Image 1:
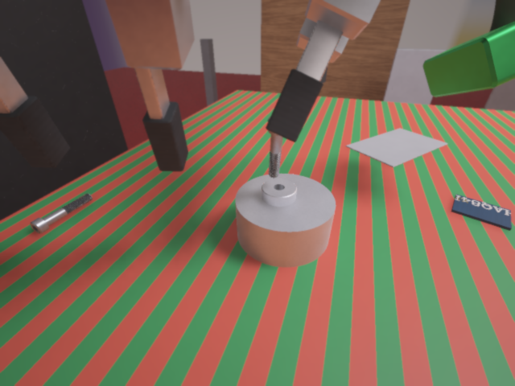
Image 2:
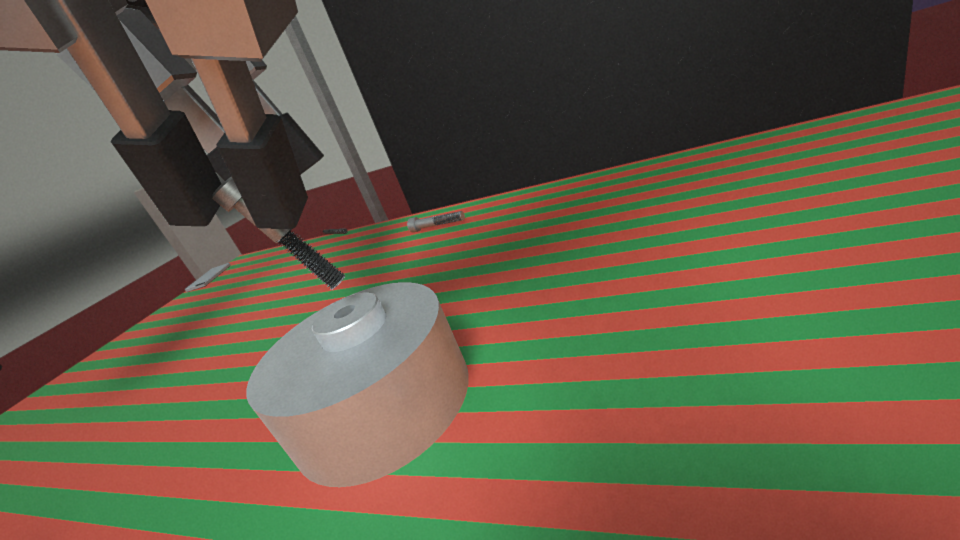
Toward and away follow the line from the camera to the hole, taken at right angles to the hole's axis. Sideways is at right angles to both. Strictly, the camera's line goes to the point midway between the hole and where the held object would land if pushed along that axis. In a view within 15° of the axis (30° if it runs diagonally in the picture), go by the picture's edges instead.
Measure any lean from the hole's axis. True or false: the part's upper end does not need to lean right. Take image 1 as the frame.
true
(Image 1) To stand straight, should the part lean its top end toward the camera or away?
away
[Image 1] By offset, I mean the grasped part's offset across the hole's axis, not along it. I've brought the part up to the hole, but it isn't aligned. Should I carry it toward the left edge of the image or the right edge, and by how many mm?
The right edge, 3.4 mm
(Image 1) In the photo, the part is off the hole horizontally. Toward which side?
The left side
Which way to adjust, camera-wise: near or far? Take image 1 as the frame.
Near.
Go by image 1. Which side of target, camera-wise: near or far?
Far.
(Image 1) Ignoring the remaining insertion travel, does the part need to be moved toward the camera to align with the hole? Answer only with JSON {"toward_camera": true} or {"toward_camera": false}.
{"toward_camera": true}
